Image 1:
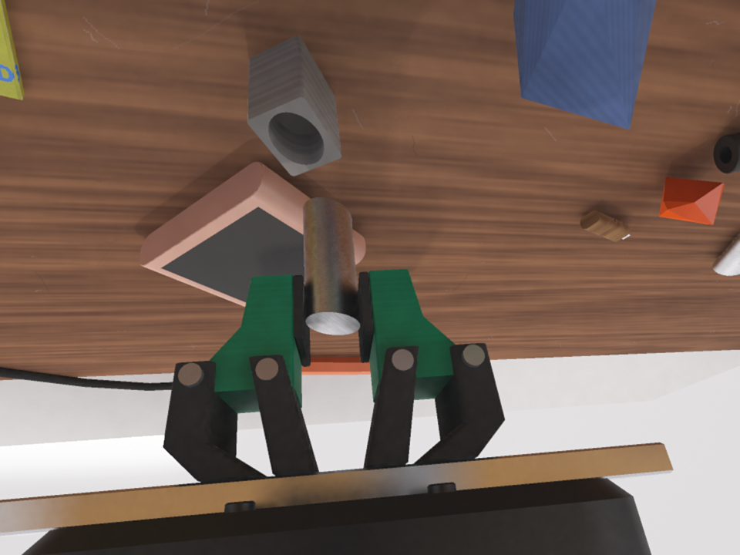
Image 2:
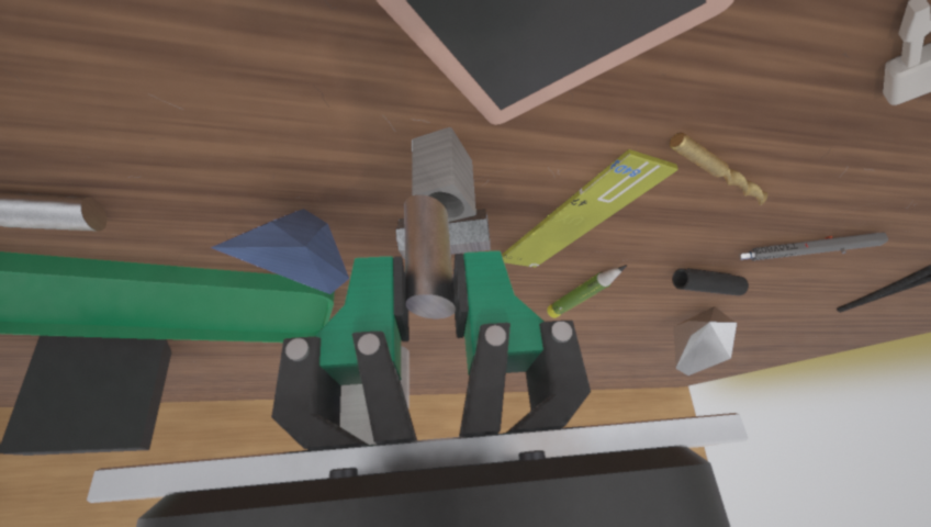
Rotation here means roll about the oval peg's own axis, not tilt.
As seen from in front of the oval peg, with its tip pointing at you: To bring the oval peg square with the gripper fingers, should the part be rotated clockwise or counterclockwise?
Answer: counterclockwise
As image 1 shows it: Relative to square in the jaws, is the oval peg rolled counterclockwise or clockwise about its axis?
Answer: counterclockwise
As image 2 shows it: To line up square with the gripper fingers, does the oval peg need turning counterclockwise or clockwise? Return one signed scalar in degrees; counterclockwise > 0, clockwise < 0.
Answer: -24.8
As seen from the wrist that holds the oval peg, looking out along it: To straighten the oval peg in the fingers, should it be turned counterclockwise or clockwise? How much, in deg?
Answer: clockwise, 24.8 deg
